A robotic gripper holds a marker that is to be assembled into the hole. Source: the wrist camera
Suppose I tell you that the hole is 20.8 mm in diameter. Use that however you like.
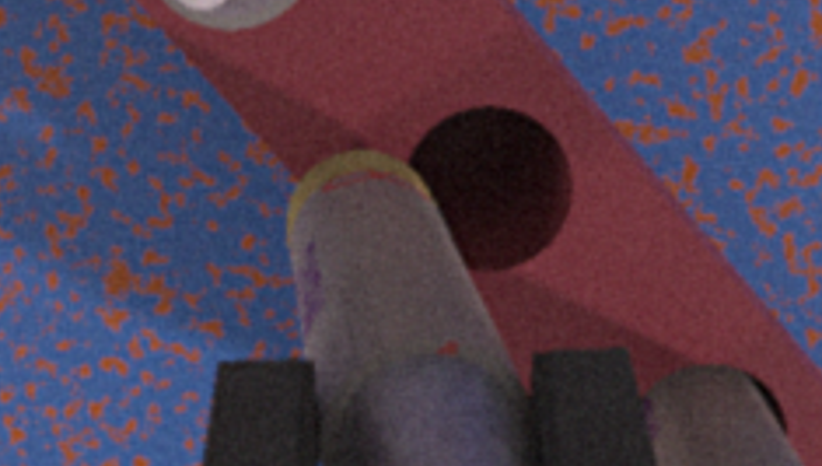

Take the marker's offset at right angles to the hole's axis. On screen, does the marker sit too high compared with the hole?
No
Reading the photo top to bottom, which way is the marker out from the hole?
Toward the bottom
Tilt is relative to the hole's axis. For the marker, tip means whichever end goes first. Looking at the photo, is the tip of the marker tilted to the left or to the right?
To the left.
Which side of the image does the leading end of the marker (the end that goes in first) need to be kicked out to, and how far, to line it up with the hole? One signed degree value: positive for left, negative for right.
-5°
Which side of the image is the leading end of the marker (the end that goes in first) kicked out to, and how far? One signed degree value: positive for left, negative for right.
5°
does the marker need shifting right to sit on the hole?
yes
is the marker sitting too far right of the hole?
no
